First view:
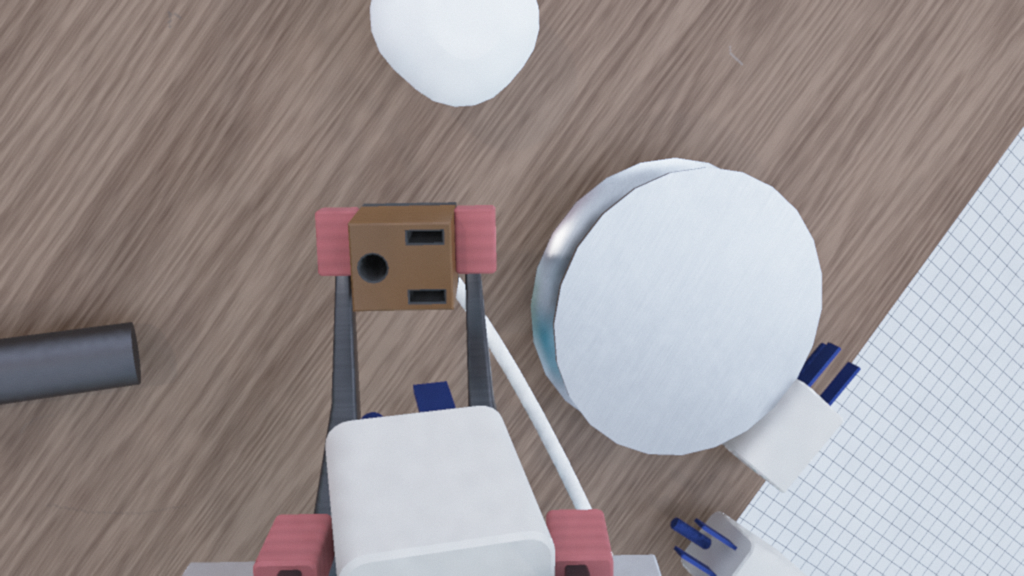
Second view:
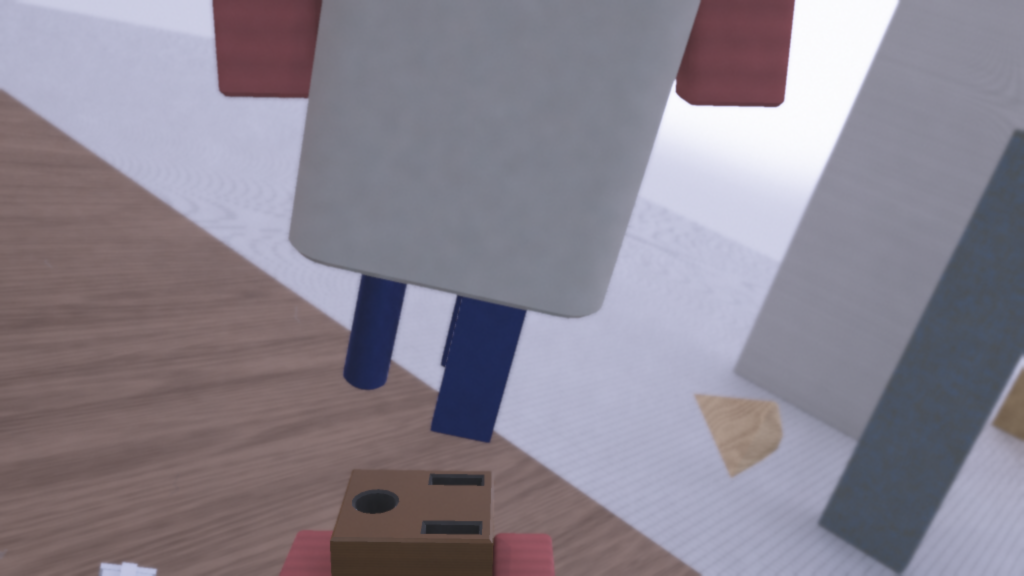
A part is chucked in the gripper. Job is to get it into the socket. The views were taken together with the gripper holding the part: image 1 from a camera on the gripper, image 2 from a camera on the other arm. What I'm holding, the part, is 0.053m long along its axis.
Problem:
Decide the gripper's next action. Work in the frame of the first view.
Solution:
Tilt the part's tail end 15° left and 4° toward the camera, pivoting on its leading end. Move the part 9.6 mm left and 20.1 mm toward the camera. Then push it straight in.
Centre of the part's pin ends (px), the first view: (403, 418)
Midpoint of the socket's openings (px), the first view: (401, 267)
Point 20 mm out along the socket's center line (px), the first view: (390, 293)
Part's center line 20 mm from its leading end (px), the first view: (418, 480)
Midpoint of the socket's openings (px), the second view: (417, 501)
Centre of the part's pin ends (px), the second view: (417, 391)
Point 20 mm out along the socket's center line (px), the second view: (416, 369)
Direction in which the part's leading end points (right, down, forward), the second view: [-0.23, 0.87, 0.44]
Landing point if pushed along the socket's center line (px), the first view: (416, 368)
